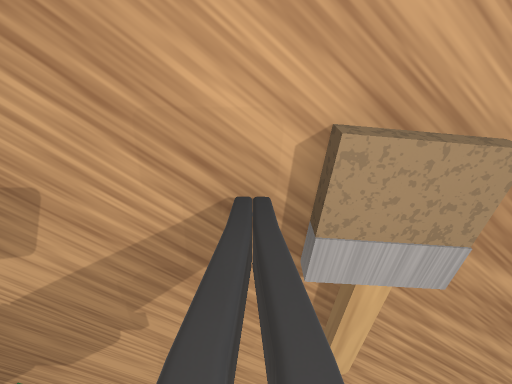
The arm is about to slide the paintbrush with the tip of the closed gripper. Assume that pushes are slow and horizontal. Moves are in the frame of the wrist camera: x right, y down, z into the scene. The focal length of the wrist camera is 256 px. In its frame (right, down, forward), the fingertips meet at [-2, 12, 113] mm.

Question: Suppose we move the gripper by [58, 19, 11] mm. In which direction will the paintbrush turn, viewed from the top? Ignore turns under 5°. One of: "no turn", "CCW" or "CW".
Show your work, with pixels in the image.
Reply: The push goes from [252, 218] to [373, 254].
In the image, it goes mostly right.
The center of mass is at [377, 257].
The push's line passes through the center of mass.
Pushing right, through the center of mass, slides it with almost no turn.
Answer: no turn

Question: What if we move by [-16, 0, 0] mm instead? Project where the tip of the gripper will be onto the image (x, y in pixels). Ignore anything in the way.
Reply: [216, 218]
